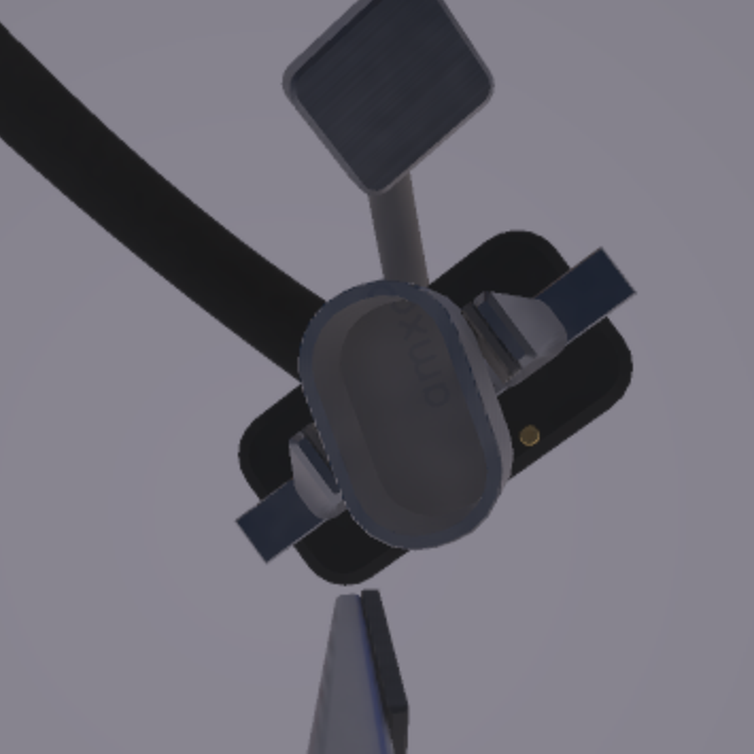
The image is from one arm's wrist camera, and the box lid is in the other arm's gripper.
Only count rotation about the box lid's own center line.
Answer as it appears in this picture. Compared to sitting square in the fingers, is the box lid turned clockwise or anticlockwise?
Clockwise
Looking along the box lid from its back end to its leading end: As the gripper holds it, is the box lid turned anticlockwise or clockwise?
Anticlockwise
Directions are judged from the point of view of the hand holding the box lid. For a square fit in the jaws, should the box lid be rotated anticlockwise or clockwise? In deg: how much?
Clockwise, 17 degrees
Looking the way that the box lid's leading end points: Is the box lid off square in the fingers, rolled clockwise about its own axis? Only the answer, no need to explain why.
No
